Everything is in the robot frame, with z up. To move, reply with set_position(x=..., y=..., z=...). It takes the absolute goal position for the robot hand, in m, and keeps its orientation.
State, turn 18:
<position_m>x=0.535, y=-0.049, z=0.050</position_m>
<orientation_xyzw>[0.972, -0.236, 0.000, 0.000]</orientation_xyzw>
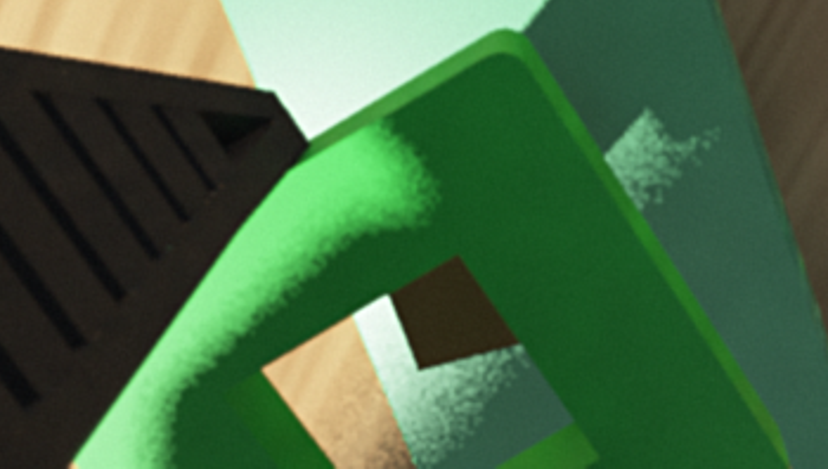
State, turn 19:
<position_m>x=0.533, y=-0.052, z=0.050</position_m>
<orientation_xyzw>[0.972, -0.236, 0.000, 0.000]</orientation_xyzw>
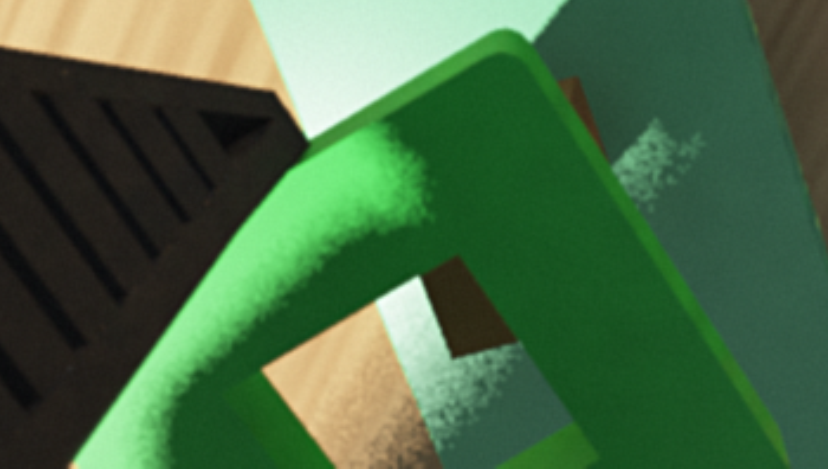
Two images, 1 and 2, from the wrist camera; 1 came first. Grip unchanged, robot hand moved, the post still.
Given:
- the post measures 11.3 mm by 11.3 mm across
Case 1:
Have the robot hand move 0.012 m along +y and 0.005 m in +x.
set_position(x=0.538, y=-0.040, z=0.050)
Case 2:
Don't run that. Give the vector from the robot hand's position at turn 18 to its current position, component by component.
x=-0.002, y=-0.003, z=0.000
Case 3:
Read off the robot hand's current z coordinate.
0.050 m
